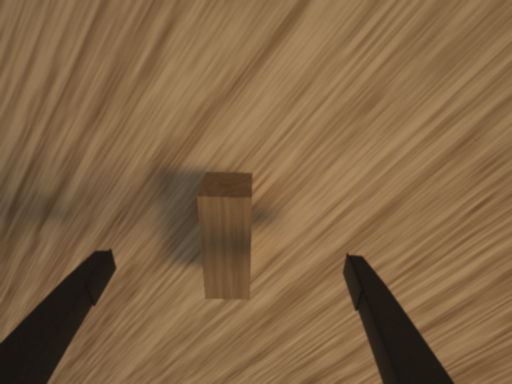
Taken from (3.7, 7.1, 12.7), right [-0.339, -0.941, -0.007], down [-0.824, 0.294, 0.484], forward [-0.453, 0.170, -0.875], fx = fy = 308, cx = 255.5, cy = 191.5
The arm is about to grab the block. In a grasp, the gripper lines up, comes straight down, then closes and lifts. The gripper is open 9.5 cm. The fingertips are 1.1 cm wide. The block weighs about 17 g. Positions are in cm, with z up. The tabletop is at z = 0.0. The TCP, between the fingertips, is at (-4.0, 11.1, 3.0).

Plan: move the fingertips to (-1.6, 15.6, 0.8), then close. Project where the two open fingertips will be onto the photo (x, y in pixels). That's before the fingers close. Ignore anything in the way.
(22, 213) and (227, 217)

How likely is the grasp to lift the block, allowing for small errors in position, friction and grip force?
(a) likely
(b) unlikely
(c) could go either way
b
